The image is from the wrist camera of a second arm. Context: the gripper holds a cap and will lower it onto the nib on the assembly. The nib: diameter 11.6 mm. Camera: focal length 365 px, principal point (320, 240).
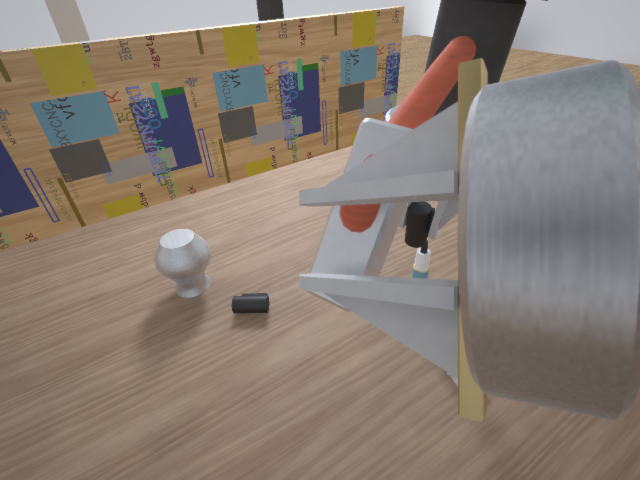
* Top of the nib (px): (425, 240)
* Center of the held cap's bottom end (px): (415, 240)
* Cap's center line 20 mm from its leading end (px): (418, 220)
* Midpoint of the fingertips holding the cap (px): (416, 231)
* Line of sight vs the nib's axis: 54.2°
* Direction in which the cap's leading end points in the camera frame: [0.08, 0.73, 0.68]
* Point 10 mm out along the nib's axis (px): (427, 229)
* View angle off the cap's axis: 47.2°
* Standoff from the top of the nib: 1.2 mm
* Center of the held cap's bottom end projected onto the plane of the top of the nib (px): (415, 241)
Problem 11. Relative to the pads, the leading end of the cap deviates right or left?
Right
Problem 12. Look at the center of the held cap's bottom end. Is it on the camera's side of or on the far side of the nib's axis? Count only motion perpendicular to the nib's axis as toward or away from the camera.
Camera's side
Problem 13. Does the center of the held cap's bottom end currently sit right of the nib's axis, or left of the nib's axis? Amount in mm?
7.4 mm left
